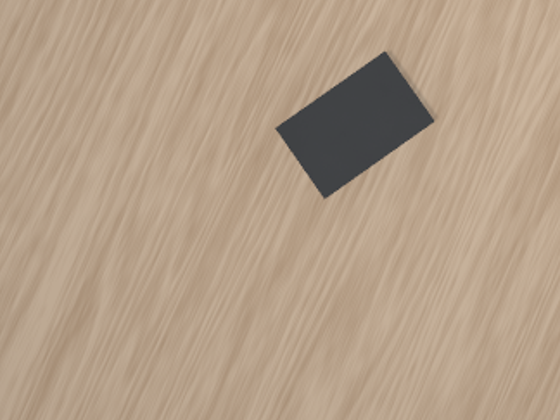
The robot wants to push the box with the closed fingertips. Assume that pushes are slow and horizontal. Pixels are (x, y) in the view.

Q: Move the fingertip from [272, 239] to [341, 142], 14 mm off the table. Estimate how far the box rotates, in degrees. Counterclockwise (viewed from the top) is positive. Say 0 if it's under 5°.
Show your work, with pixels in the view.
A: In the view, it goes mostly up.
The center of mass is at [354, 123].
The push's line passes through the center of mass.
Pushing up, through the center of mass, slides it with almost no turn.
Answer: 0
